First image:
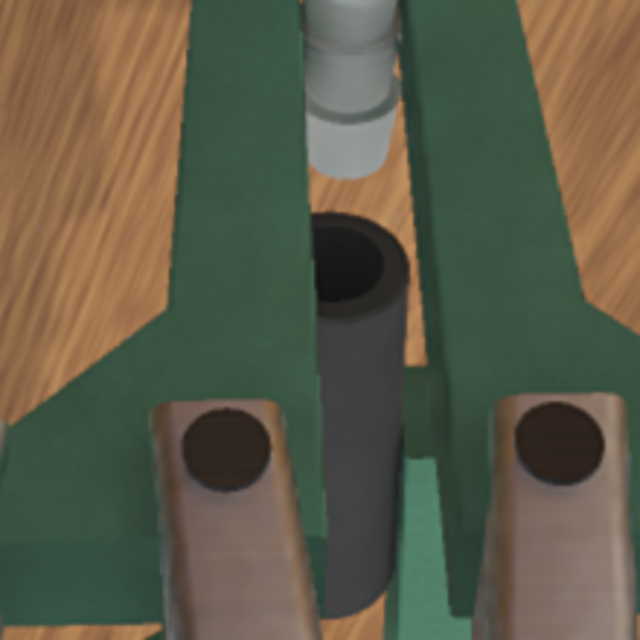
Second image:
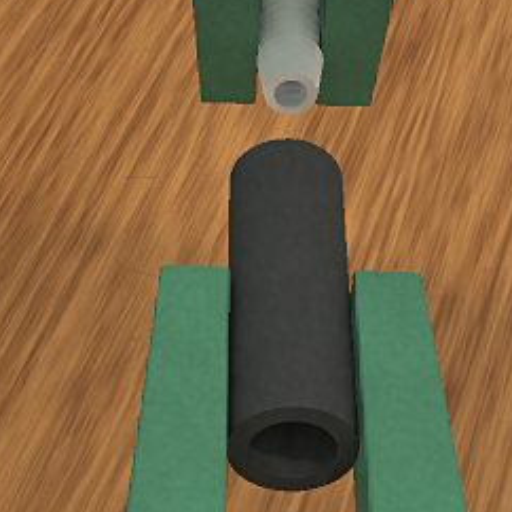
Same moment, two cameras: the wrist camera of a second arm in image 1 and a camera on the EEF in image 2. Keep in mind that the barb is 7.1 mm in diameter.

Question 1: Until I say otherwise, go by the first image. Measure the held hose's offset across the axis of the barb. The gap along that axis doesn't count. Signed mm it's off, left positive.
0.8 mm

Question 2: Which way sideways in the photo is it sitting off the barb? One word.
left

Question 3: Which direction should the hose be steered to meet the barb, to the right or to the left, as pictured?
It should be steered to the right.

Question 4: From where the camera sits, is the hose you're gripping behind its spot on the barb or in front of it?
Behind
